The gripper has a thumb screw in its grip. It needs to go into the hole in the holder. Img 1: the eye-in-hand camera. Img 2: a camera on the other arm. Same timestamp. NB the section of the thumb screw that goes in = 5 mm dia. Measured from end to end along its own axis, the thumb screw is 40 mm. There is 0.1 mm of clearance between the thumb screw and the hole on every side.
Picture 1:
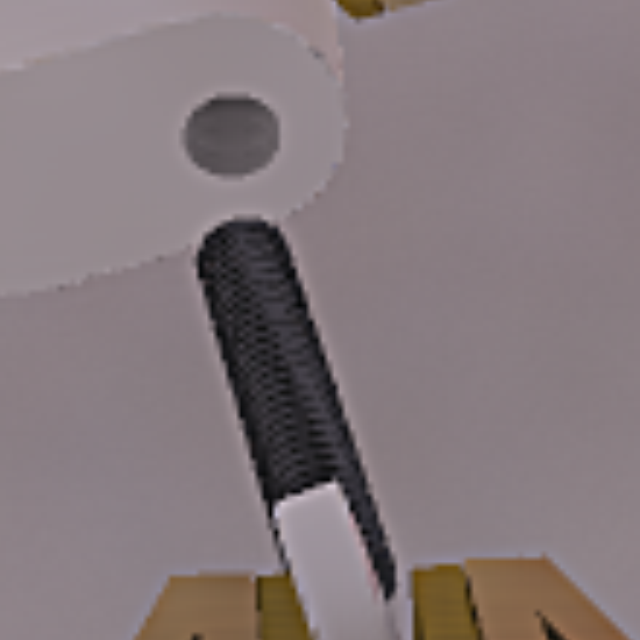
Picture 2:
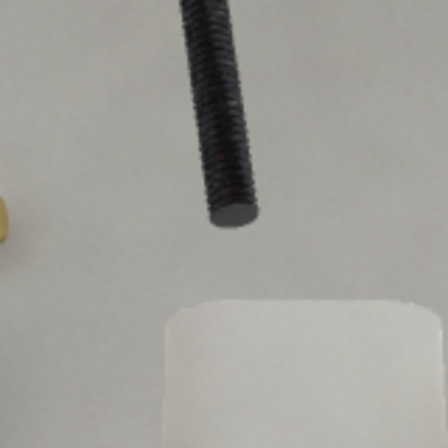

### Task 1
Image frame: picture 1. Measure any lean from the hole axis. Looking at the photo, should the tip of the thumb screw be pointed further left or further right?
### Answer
It should be pointed further right.

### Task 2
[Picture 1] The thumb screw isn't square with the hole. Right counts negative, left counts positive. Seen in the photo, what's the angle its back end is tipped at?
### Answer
-7.4°

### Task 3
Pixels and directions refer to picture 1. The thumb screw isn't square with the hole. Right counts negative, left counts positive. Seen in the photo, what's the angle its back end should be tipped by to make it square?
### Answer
7.4°
